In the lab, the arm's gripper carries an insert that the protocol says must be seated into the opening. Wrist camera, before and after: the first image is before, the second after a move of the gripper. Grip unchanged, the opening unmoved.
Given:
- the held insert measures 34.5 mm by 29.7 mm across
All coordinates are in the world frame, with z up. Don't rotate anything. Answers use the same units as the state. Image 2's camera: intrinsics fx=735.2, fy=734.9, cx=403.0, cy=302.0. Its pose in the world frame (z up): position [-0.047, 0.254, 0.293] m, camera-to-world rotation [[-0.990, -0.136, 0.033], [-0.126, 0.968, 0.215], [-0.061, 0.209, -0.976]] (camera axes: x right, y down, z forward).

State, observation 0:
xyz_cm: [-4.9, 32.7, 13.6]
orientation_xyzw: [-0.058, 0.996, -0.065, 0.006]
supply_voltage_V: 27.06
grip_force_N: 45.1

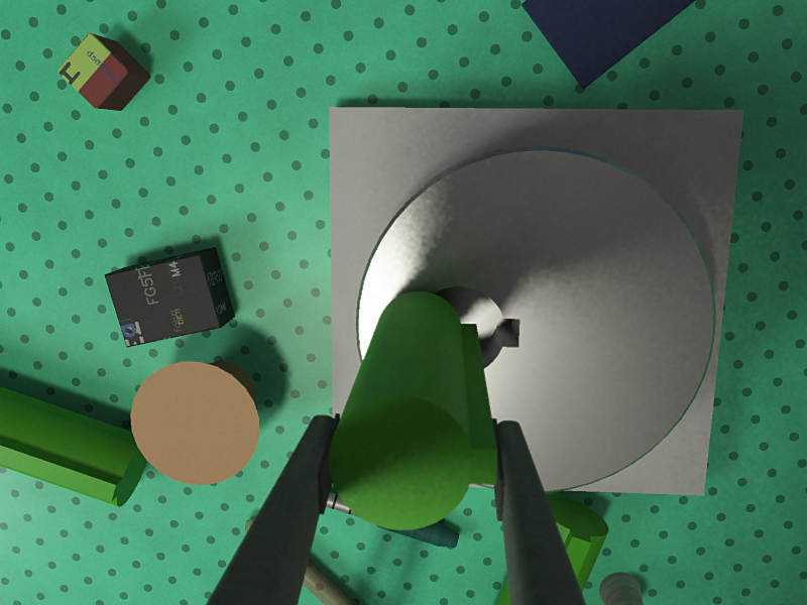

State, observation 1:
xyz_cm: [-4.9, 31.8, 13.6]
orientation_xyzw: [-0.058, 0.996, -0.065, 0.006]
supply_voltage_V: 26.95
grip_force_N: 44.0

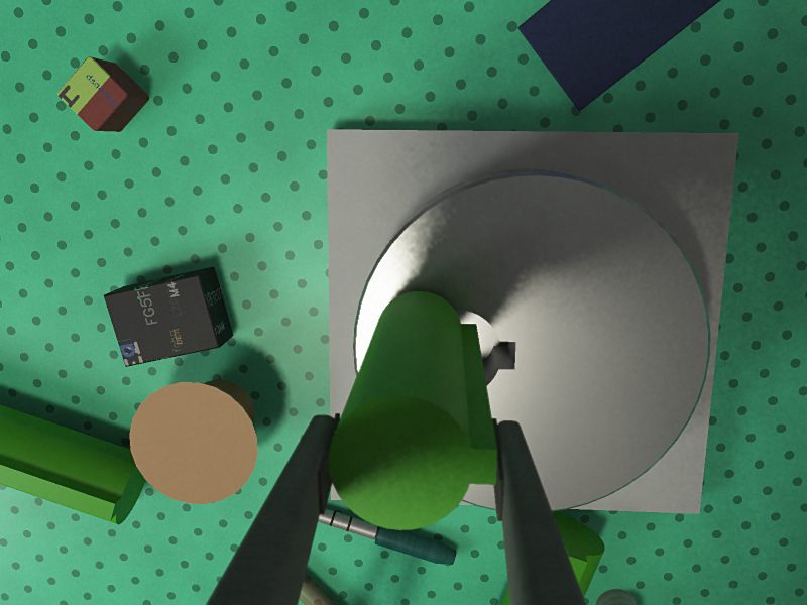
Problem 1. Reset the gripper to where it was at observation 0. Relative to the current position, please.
[0.0, 0.9, 0.0]
